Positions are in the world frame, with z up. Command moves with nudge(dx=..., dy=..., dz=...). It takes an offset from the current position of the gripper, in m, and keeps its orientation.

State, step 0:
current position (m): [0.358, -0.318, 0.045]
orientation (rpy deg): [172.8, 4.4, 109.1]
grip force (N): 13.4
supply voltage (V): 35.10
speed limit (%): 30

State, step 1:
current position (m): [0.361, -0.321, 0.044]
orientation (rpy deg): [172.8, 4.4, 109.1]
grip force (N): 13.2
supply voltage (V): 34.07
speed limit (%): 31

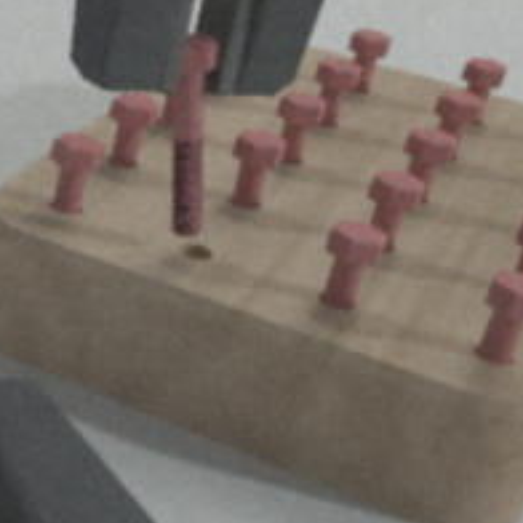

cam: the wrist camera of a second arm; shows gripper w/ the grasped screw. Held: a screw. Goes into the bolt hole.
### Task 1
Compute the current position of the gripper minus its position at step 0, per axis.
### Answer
[0.003, -0.003, -0.001]
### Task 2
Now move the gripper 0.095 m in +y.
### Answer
nudge(dx=0.000, dy=0.095, dz=0.000)
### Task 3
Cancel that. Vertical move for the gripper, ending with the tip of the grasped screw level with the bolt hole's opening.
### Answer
nudge(dx=0.000, dy=0.000, dz=-0.003)
